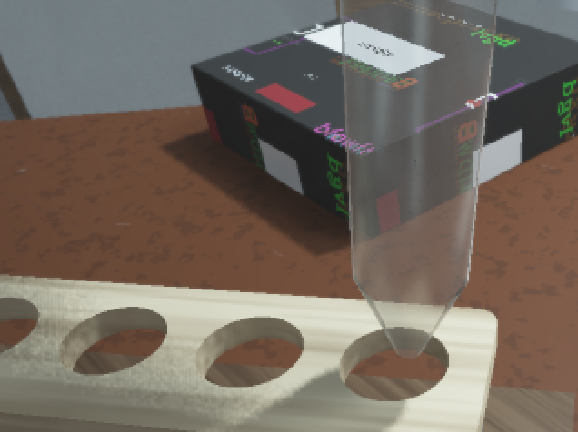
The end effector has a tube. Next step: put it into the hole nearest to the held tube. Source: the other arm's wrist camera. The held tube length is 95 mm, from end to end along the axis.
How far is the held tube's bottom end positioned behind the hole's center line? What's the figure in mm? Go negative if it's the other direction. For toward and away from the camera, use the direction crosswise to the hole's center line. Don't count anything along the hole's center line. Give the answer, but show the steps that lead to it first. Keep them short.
Tip at (408, 349), hole at (394, 362)
Gap along the axis ≈ 2.8 mm
Pushed straight in, it lands at (409, 359)
Its miss has a component of 0.8 px away from the viewer
Scale that way ≈ 3.25 px/mm
Offset = 0.8 / 3.25 = 0.2 mm
Answer: 0.2

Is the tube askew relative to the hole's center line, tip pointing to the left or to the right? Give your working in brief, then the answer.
Tip at (408, 349)
50 mm back along its center line: (416, 96)
If it were straight, that would be at (379, 93)
The difference has a component of 35.7 px to the right
At about 6.75 px/mm, that's 35.7 / 6.75 = 5.3 mm
Its upper end leans asin(5.3 / 50) = 6° that way, so its tip points to the left
Answer: left

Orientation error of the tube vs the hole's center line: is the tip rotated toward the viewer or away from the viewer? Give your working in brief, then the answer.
If it were straight, the tube would be seen about 49° from end-on
It's seen about 48° from end-on
Its upper end leans 49 - 48 = 1° toward the viewer, so its tip points away from the viewer
Answer: away
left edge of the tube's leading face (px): (395, 349)
